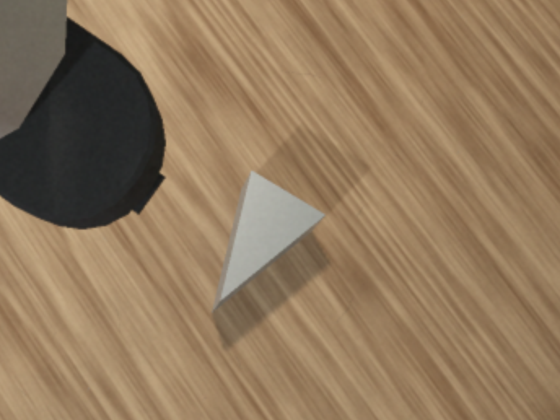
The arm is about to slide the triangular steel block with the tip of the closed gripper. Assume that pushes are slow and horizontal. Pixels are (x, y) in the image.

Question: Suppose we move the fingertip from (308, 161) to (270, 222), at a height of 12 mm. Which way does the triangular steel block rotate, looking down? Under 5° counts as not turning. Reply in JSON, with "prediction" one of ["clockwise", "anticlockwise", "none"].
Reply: {"prediction": "none"}
